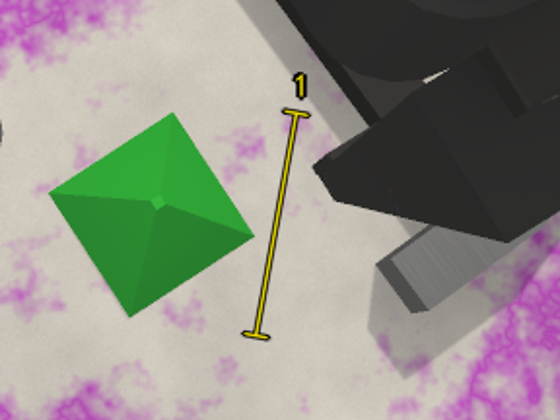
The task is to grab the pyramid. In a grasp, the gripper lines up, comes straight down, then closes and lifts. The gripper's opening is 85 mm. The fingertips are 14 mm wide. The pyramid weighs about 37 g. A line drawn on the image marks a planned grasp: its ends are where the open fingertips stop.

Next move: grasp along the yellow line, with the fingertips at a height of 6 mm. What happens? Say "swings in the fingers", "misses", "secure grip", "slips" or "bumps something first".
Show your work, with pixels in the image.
Open fingertips: [255, 335] and [296, 113]
Way in: clear.
Between the pads: nothing. They close 6 mm short of it.
Answer: misses
